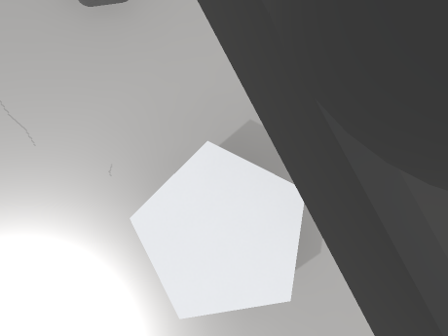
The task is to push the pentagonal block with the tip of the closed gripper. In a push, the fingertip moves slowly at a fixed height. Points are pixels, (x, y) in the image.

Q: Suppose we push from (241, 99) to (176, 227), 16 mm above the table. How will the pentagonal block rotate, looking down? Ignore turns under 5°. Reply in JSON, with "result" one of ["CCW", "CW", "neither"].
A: {"result": "CCW"}
